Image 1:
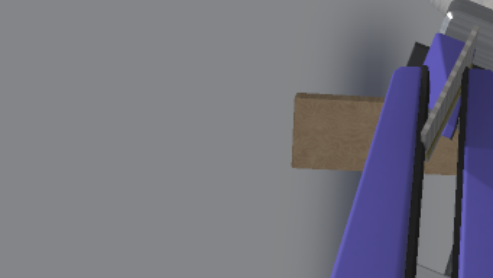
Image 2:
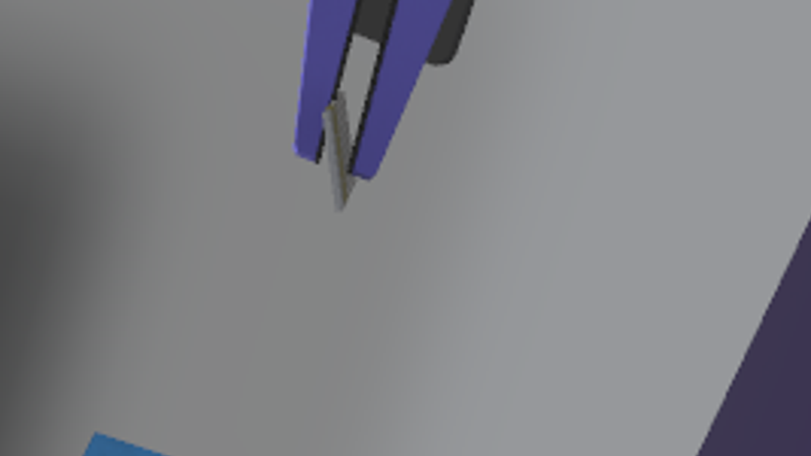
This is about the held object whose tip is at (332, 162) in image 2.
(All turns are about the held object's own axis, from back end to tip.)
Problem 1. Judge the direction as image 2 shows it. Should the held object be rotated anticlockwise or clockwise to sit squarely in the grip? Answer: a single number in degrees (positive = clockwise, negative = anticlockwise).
24
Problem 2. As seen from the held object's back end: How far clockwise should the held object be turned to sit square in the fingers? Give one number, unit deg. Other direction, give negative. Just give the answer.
-24
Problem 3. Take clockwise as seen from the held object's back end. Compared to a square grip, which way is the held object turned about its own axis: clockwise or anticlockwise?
clockwise
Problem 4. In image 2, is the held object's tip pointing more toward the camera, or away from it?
toward
